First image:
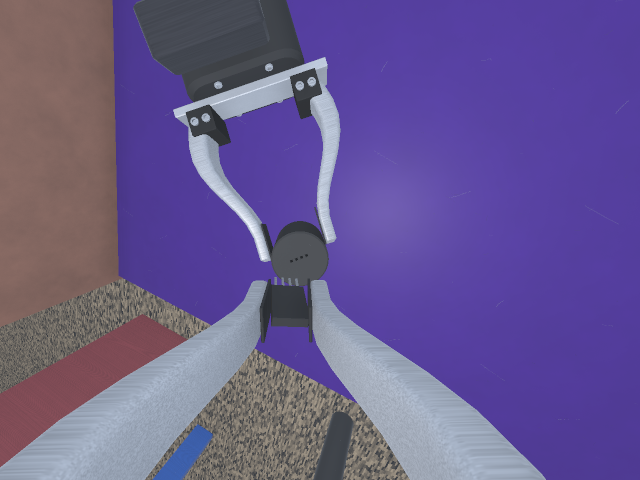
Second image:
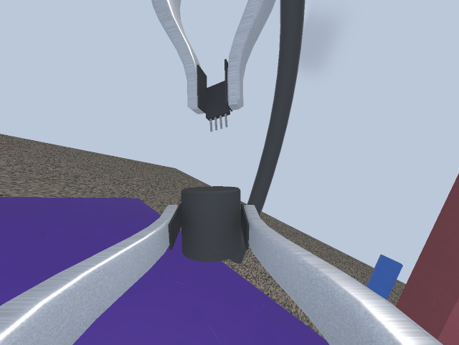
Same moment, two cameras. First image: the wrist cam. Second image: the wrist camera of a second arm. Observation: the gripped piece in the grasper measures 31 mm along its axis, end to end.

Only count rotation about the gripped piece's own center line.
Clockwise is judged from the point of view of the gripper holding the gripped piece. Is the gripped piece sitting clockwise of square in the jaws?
Yes
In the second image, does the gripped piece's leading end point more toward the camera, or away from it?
Toward
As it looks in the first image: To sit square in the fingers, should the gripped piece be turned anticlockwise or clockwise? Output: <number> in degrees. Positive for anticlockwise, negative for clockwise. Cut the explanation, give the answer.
10
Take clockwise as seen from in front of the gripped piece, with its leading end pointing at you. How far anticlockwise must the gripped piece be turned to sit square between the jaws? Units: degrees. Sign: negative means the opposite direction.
-10
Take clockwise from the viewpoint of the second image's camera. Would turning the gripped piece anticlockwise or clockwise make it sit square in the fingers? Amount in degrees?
Clockwise, 10 degrees
